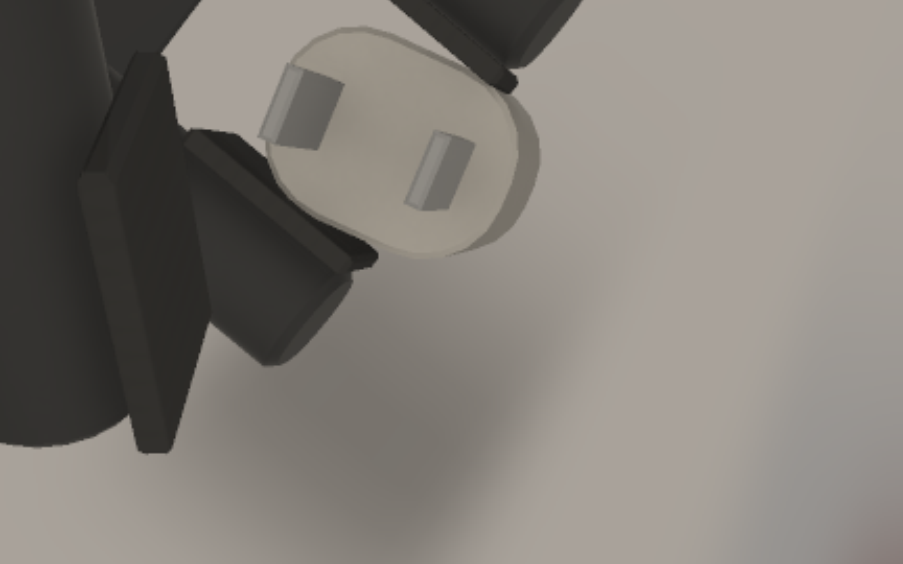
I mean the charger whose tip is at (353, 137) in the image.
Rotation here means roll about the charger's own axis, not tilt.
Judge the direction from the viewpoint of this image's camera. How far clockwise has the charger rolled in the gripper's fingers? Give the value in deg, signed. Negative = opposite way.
-16
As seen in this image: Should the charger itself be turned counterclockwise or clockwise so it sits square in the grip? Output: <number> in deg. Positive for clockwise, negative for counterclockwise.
16
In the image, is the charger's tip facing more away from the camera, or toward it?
Toward
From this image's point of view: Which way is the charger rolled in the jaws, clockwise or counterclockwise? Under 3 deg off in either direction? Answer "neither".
Counterclockwise
